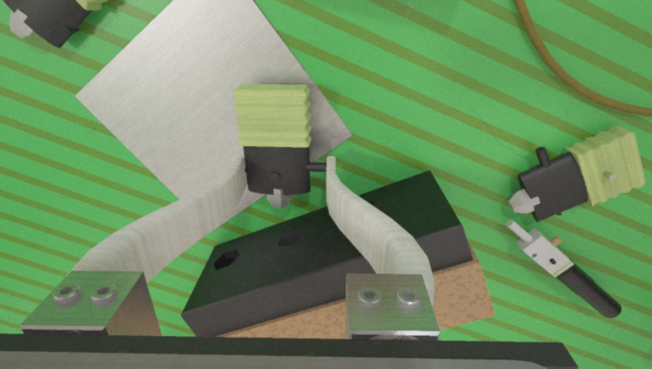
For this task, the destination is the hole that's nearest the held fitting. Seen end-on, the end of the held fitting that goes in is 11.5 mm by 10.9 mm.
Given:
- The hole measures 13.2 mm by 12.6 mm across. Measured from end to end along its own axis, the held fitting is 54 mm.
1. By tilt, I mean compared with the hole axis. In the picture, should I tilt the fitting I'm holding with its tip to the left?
No
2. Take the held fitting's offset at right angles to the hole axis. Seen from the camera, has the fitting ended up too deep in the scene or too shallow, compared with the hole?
Too deep
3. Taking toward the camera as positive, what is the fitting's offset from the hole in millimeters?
-4 mm
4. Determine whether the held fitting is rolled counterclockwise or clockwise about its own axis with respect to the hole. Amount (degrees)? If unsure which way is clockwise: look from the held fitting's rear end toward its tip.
Clockwise, 4 deg
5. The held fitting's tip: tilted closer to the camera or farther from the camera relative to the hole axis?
Farther
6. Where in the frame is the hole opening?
(290, 237)
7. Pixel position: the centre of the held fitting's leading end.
(280, 205)
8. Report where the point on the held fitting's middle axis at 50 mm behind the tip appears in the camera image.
(272, 96)
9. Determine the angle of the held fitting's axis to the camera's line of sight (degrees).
60 deg
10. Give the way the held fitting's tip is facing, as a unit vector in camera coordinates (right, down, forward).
[0.01, 0.89, 0.45]
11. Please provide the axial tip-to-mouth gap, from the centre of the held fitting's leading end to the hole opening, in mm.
15 mm
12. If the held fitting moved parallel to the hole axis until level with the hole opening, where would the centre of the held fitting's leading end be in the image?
(293, 230)
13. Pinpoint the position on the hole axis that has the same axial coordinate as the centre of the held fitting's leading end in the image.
(276, 211)
